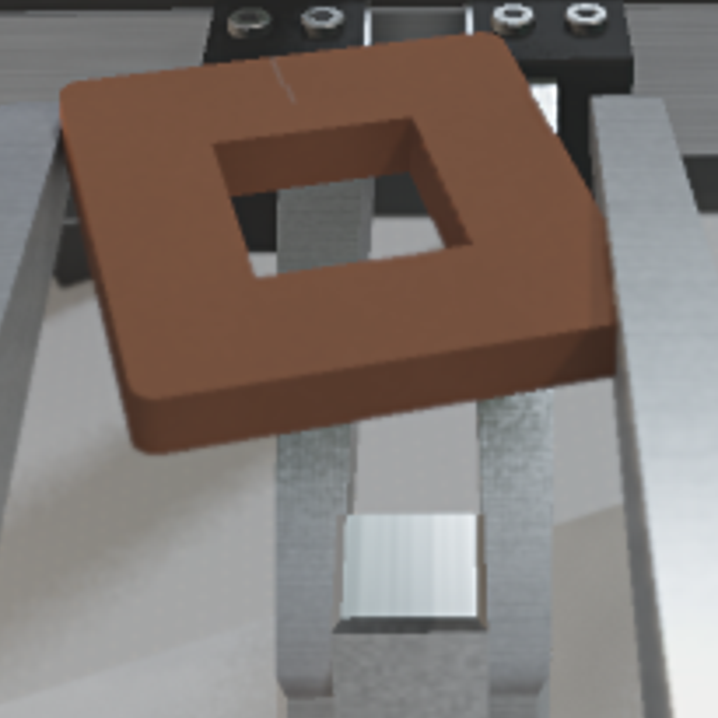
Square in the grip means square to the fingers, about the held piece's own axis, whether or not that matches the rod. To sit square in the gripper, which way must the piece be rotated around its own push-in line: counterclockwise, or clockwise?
It must be rotated clockwise, by 16 degrees.
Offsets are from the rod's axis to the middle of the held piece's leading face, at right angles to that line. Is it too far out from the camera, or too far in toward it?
Too far in toward the camera, 0.9 mm.
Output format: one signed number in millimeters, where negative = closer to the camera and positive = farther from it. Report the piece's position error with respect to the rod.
-0.9
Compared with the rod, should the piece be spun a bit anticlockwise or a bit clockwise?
clockwise
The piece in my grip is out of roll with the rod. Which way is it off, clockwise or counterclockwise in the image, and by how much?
Counterclockwise, by 16°.
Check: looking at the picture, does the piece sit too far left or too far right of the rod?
Too far left
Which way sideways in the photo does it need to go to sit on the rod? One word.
right
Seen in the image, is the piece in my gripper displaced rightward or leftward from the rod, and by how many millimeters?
Leftward, 4.2 mm
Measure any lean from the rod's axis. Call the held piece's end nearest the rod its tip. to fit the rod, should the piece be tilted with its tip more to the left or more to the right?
right
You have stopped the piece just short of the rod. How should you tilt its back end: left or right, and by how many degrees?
Left, 4°
